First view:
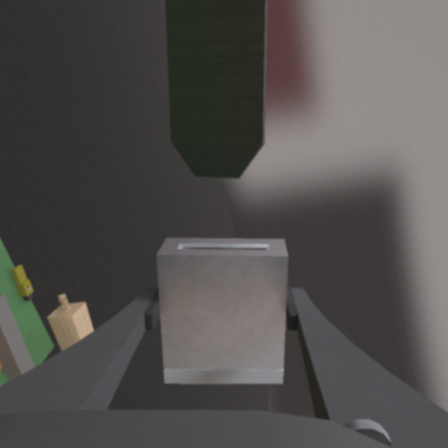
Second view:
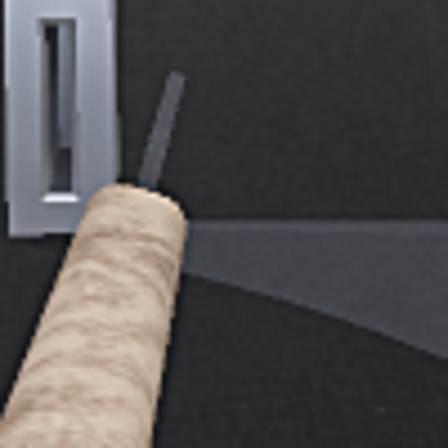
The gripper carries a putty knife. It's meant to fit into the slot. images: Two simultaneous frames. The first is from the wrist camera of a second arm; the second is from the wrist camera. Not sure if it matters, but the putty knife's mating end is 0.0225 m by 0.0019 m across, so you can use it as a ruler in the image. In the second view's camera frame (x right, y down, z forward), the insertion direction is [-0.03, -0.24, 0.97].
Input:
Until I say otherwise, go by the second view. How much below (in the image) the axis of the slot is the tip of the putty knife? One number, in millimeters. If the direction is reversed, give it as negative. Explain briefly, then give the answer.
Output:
Leading end at (156, 146), slot at (58, 110)
Gap along the axis ≈ 22.1 mm
Pushed straight in, it lands at (156, 115)
Its miss has a component of 5.3 px down in the image
Scale that way ≈ 7.11 px/mm
Offset = 5.3 / 7.11 = 0.7 mm
So: 0.7
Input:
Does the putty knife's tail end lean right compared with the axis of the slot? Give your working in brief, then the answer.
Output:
Leading end at (156, 146)
50 mm back along its center line: (129, 241)
If it were straight, that would be at (156, 241)
The difference has a component of 26.3 px left
At about 9.65 px/mm, that's 26.3 / 9.65 = 2.7 mm
Its tail end leans asin(2.7 / 50) = 3° that way, so its leading end points right
So: No
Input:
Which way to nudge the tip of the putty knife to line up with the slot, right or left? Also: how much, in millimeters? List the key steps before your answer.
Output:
Leading end at (156, 146), slot at (58, 110)
Gap along the axis ≈ 22.1 mm
Pushed straight in, it lands at (156, 115)
Its miss has a component of 97.7 px right
Scale that way ≈ 7.22 px/mm
Offset = 97.7 / 7.22 = 13.5 mm
So: Left, 13.5 mm
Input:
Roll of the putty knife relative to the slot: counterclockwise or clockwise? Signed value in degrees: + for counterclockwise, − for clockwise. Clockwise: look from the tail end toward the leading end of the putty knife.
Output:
-16
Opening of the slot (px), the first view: (224, 246)
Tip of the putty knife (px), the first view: (217, 177)
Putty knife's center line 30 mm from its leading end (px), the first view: (215, 39)
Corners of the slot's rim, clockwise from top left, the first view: (182, 244), (266, 245), (266, 249), (180, 248)
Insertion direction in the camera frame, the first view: [-0.02, 0.95, 0.32]
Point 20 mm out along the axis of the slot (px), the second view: (51, 138)
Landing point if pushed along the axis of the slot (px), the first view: (218, 264)
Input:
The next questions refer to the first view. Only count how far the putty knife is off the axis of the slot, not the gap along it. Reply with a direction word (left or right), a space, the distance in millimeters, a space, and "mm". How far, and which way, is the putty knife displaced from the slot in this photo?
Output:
left 1.6 mm
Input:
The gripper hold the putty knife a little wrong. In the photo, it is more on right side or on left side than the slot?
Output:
Left side
